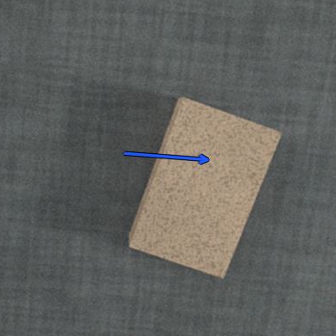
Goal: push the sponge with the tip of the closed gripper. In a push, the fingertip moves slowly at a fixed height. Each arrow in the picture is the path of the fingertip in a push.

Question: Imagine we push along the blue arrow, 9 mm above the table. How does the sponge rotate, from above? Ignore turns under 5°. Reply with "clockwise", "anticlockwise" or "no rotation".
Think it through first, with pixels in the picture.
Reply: The push goes from [124, 153] to [207, 159].
In the picture, it goes mostly right.
The center of mass is at [200, 187].
The push's line passes above the center of mass.
Pushing right, above the center of mass, turns it clockwise.
Answer: clockwise
